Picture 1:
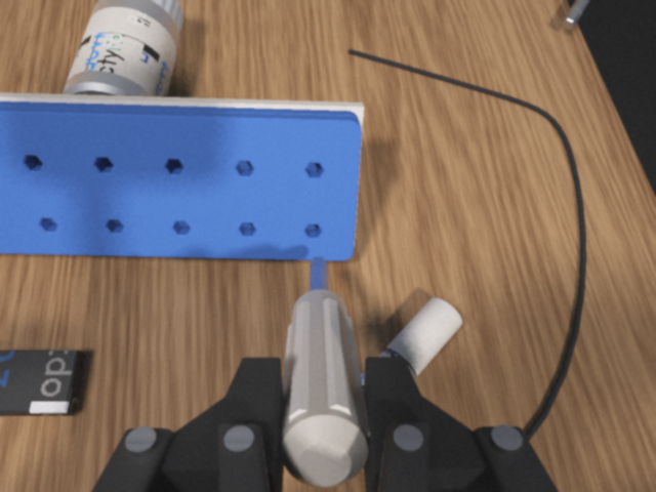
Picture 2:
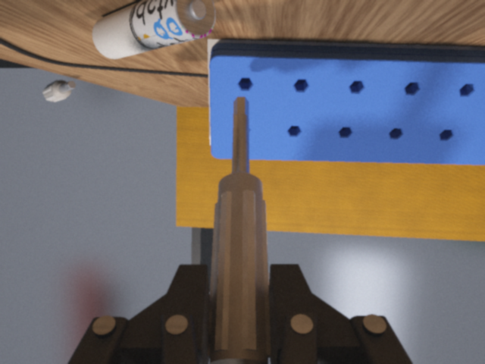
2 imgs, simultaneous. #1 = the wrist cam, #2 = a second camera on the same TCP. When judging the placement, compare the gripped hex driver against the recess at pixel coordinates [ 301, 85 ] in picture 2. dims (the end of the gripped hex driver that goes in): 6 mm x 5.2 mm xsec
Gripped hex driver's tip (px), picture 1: (318, 263)
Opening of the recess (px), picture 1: (247, 230)
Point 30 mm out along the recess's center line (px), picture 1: (236, 273)
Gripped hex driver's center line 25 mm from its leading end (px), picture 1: (319, 291)
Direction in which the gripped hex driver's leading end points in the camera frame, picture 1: [-0.01, -0.30, 0.95]
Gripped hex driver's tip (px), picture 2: (241, 101)
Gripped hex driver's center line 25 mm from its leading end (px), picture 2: (240, 149)
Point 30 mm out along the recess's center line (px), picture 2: (310, 124)
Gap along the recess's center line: 18.8 mm
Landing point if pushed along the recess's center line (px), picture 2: (240, 78)
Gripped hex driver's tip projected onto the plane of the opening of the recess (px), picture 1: (318, 237)
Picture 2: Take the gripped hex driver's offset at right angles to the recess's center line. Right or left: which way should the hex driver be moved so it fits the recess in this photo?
right
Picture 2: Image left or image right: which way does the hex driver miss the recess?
Image left
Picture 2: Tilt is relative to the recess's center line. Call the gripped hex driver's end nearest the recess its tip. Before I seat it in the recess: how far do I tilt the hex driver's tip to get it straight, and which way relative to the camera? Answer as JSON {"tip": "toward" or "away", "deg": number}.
{"tip": "away", "deg": 11}
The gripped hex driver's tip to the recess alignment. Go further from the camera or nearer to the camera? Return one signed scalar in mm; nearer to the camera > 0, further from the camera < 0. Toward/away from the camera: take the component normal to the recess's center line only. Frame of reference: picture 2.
-7.8
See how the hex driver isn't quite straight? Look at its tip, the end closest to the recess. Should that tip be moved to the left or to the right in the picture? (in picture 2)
Left
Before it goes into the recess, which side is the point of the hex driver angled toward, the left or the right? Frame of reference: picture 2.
It's angled toward the right.
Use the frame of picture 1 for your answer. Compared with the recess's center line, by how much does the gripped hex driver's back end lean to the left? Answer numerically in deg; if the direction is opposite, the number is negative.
1
